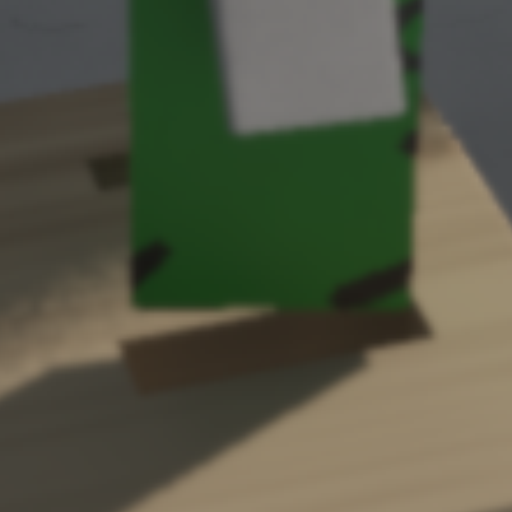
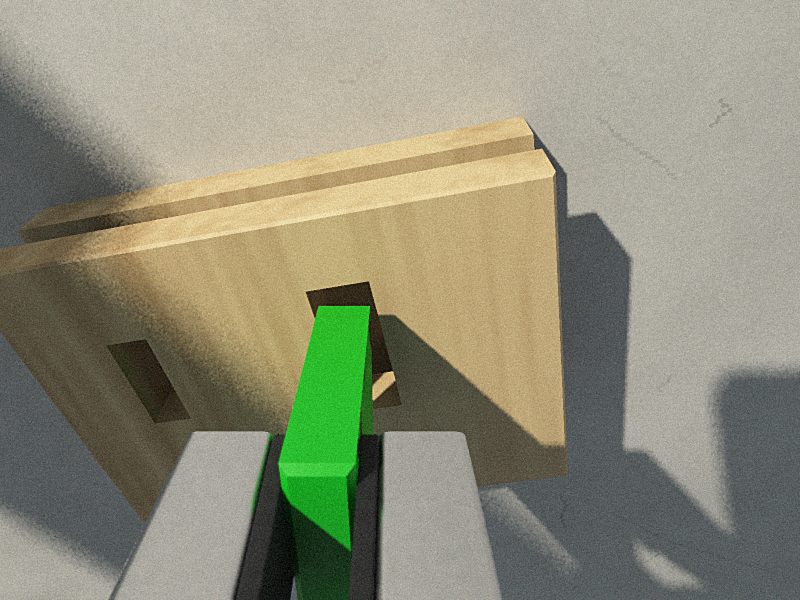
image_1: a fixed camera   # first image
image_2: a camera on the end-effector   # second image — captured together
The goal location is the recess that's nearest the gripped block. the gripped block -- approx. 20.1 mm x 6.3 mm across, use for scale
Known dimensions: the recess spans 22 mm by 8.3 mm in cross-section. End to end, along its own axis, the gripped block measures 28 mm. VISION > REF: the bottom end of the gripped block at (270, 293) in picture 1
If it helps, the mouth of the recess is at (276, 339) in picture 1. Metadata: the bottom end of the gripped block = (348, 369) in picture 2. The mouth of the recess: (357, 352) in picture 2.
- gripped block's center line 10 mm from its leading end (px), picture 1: (272, 172)
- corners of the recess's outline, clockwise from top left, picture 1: (116, 341), (407, 284), (437, 337), (139, 396)
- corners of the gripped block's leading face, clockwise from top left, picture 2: (325, 308), (364, 308), (368, 423), (333, 423)
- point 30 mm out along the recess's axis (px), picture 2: (337, 558)
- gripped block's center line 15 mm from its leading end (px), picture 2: (337, 449)
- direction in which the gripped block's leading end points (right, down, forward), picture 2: [0.00, -0.48, 0.88]
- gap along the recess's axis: 3 mm
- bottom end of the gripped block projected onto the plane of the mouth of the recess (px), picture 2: (350, 353)
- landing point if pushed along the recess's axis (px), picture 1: (274, 332)

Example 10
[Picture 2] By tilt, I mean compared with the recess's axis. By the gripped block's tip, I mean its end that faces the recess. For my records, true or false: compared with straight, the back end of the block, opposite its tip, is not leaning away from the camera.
True

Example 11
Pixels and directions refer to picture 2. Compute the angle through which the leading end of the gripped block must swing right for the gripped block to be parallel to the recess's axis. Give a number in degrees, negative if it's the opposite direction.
-1

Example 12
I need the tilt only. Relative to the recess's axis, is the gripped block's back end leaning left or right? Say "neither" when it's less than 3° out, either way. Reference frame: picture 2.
neither

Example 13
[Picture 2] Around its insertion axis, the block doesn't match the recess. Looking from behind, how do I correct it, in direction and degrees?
Counter-clockwise by 11°

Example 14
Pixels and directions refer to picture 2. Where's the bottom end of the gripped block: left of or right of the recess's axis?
left
